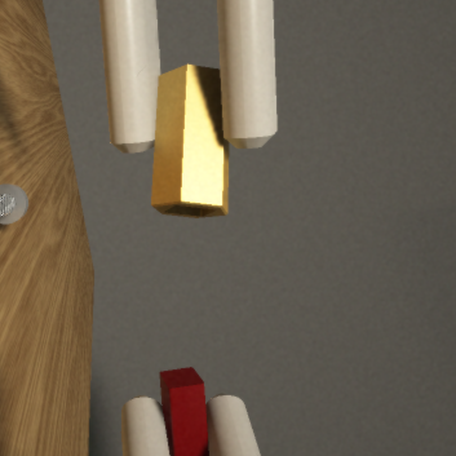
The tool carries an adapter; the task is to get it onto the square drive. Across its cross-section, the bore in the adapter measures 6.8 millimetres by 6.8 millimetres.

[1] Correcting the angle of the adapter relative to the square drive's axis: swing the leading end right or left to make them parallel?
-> right
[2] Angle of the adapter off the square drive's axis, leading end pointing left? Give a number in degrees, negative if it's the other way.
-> 7
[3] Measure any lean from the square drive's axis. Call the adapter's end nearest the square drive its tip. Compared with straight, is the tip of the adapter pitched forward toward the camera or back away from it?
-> The tip is pitched forward toward the camera.
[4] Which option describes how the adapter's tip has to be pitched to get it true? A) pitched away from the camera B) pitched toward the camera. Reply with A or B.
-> A
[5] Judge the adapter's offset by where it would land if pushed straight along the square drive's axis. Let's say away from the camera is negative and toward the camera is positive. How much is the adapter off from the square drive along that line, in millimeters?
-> +4.3 mm
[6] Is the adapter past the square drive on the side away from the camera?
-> No
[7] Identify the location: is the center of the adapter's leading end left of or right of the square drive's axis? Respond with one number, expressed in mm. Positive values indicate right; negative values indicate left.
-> 3.4
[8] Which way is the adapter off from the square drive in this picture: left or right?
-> right
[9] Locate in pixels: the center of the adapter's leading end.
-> (189, 211)
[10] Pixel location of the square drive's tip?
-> (181, 377)
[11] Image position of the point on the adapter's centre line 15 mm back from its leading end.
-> (193, 123)
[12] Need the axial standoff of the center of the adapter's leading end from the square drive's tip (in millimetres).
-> 30.1
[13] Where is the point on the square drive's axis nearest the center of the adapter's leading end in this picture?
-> (168, 207)
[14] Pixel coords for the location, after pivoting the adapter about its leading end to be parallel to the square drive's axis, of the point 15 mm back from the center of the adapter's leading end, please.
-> (183, 117)
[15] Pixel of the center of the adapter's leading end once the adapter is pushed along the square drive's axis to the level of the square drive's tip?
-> (202, 389)
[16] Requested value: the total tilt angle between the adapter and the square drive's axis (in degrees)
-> 22
